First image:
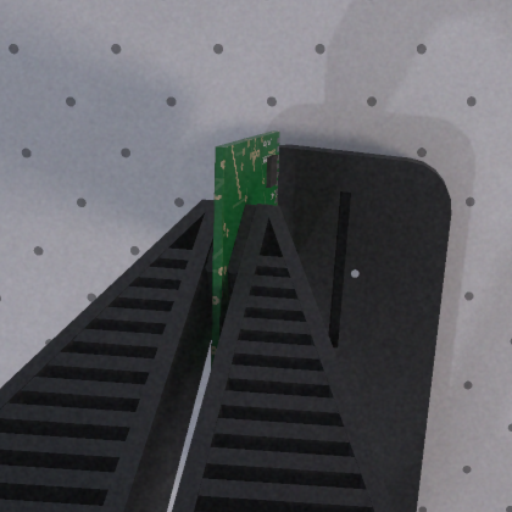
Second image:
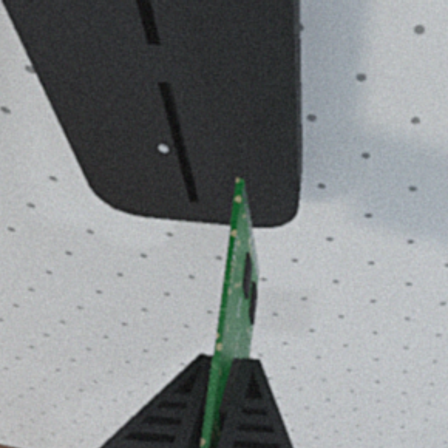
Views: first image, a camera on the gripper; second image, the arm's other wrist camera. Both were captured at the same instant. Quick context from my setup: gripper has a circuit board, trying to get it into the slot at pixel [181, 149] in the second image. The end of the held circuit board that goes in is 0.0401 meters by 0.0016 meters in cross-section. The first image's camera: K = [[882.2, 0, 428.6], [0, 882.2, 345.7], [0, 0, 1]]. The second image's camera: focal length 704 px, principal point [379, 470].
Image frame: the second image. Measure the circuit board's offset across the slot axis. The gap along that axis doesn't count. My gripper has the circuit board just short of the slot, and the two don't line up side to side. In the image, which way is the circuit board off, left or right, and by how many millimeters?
Right, 19 mm
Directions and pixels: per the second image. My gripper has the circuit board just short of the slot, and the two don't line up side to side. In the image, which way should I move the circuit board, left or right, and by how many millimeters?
Left, 19 mm
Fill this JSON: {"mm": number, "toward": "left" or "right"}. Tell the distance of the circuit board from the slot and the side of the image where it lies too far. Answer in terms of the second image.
{"mm": 19, "toward": "right"}
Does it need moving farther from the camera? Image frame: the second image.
No.
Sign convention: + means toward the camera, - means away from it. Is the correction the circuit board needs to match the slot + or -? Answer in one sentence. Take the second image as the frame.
The correction is +.
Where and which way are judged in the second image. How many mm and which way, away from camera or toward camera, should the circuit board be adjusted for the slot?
11 mm toward the camera.
